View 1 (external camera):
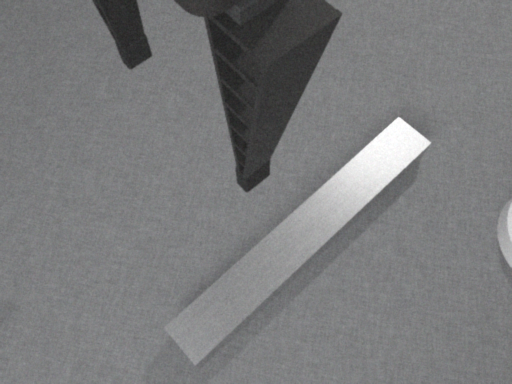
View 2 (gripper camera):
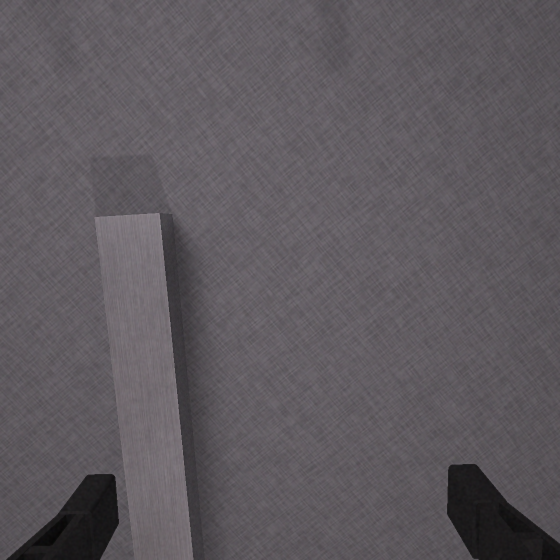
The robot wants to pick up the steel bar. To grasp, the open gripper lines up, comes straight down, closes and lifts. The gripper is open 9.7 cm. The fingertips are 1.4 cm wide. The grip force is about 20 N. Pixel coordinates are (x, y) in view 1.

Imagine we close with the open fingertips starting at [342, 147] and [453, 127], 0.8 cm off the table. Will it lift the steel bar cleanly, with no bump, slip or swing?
No

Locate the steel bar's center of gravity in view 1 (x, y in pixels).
[306, 234]
